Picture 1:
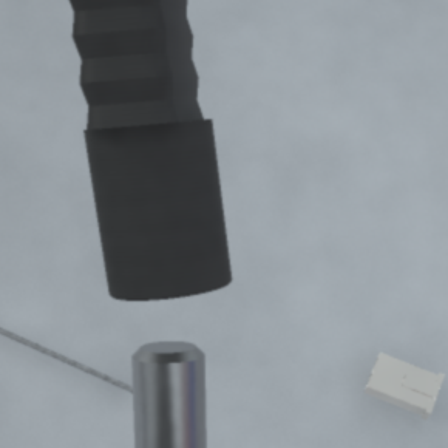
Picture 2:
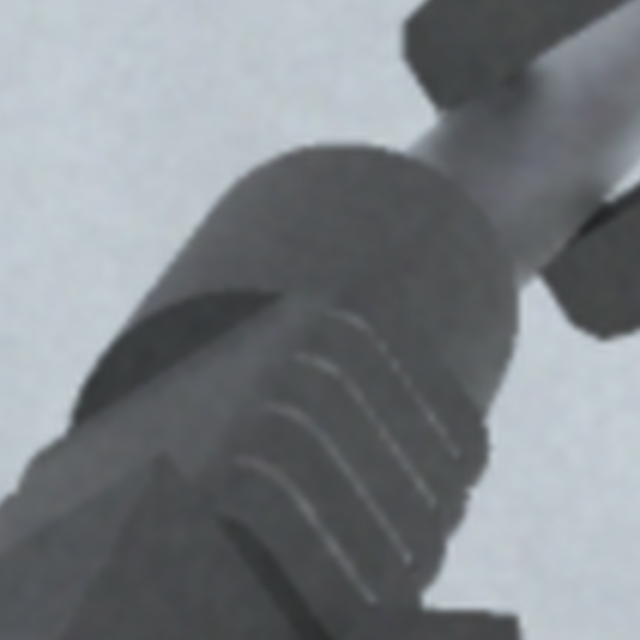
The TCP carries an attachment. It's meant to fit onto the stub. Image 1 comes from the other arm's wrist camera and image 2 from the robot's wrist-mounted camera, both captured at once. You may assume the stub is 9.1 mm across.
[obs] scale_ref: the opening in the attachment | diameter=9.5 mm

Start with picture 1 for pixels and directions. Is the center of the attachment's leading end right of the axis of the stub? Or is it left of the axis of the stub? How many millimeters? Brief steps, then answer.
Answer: Leading end at (171, 288), stub at (168, 346)
Gap along the axis ≈ 7.7 mm
Pushed straight on, it lands at (173, 349)
Its miss has a component of 5.0 px right
Scale that way ≈ 8.17 px/mm
Offset = 5.0 / 8.17 = 0.6 mm
Answer: right, 0.6 mm
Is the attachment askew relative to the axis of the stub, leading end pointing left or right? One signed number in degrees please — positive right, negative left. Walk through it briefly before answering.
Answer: Leading end at (171, 288)
30 mm back along its center line: (136, 35)
If it were straight, that would be at (165, 35)
The difference has a component of 28.8 px left
At about 8.85 px/mm, that's 28.8 / 8.85 = 3.3 mm
Its rear end leans asin(3.3 / 30) = 6° that way, so its leading end points right
Answer: 6
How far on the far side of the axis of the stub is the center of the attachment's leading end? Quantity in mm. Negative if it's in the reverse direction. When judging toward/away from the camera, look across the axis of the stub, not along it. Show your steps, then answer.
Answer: Picture 1: leading end at (171, 288), stub at (168, 346)
Picture 2: leading end at (353, 303), stub at (388, 290)
Let g be the gap along the axis, d the offset away from picture 1's camera, and s the offset to the right in picture 1
s ≈ 0.6 mm
In picture 1 it looks 7.2 mm out along the axis: 0.98 g + 0.21 d = 7.2
In picture 2 it looks 1.5 mm out along the axis: 0.37 g + 0.93 d + 0.04 s = 1.5
Solving: g = 7.7 mm, d = -1.5 mm
Answer: -1.5
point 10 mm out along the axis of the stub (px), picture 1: (166, 268)
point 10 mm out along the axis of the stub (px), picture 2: (326, 350)
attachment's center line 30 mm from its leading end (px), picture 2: (191, 575)
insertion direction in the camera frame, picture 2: [0.12, -0.17, 0.98]
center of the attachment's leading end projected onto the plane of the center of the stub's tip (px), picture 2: (400, 259)
